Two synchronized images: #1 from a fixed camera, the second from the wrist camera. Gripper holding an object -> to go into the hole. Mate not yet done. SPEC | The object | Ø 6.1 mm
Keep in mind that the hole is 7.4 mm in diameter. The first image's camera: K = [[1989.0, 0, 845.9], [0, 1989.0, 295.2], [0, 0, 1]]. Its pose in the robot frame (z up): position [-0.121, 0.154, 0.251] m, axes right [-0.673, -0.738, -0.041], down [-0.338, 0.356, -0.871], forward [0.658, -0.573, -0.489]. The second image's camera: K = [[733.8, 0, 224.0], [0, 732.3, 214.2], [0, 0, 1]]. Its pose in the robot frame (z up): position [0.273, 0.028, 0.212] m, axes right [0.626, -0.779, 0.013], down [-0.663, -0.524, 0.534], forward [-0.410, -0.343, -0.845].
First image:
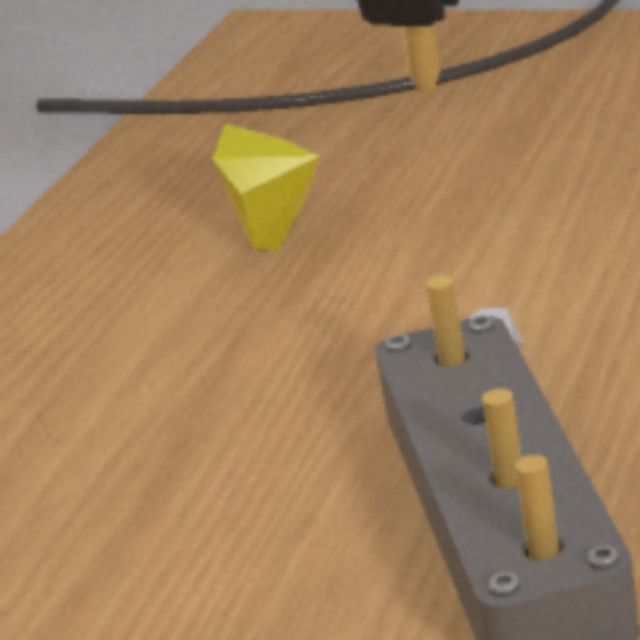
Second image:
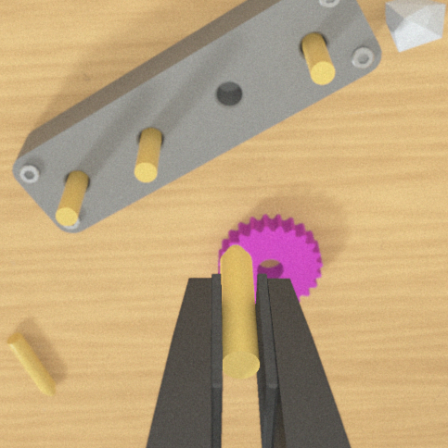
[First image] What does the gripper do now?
It's lined up and straight, so slide it straight in.
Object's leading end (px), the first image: (426, 89)
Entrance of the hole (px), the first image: (479, 413)
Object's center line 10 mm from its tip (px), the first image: (420, 42)
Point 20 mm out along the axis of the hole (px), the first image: (466, 334)
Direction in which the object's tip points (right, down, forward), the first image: [0.03, 0.87, 0.49]
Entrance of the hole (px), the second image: (229, 95)
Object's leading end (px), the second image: (235, 250)
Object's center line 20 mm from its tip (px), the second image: (238, 318)
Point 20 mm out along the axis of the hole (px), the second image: (230, 125)
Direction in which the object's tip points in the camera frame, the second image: [-0.01, -0.54, 0.84]
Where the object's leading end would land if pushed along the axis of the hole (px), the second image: (228, 94)
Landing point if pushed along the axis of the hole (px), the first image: (477, 414)
